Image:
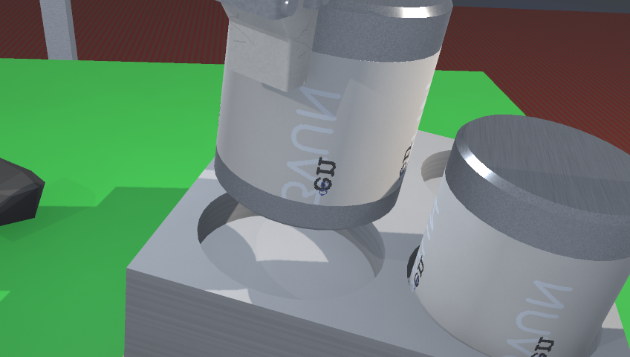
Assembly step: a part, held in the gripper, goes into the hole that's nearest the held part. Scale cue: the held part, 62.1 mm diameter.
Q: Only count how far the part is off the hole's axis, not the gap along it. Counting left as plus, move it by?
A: 0.9 mm
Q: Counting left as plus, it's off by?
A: -0.9 mm
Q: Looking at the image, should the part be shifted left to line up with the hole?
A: Yes
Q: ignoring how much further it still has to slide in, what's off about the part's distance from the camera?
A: it's too far
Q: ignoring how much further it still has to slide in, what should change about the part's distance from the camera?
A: make it closer
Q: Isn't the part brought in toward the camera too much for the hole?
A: No
